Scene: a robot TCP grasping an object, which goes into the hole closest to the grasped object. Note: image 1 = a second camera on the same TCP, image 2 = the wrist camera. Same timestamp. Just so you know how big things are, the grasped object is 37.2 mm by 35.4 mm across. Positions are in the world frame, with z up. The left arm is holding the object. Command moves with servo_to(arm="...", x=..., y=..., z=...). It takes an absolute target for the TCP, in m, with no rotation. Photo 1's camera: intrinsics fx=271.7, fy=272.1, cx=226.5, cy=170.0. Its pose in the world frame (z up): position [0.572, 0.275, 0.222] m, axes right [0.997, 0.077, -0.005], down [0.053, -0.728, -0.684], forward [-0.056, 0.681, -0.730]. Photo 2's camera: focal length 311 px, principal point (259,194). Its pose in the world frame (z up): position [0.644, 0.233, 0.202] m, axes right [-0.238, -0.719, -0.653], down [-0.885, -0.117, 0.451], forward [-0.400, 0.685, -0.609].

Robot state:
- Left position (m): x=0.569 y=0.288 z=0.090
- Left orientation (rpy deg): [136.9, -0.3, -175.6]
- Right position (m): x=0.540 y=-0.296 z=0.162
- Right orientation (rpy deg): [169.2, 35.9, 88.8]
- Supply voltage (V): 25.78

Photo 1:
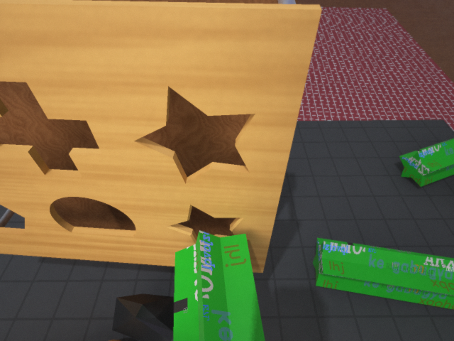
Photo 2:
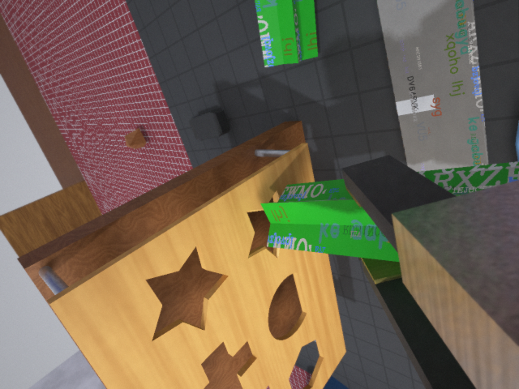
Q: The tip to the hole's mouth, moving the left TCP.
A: servo_to(arm="left", x=0.565, y=0.295, z=0.095)
